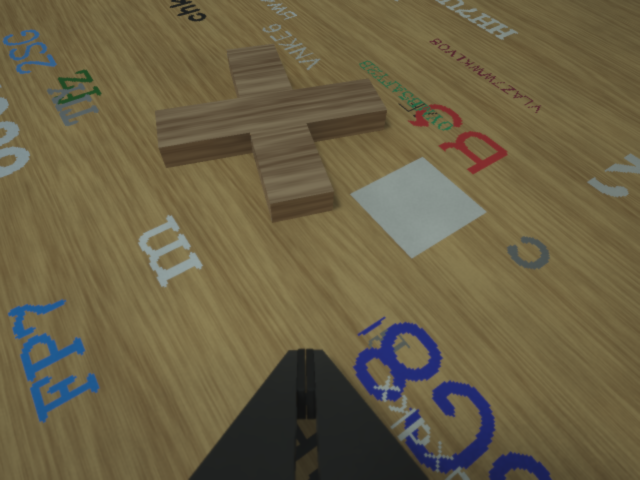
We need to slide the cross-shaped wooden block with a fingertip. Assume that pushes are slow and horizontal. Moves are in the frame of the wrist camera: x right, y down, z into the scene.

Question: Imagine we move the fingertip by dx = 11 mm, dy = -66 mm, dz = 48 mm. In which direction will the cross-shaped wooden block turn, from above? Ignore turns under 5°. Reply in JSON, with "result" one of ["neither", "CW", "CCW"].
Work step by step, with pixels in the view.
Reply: The push goes from (305, 361) to (338, 162).
In the view, it goes mostly up.
The center of mass is at (273, 120).
The push's line passes right of the center of mass.
Pushing up, right of the center of mass, turns it counterclockwise.
Answer: {"result": "CCW"}
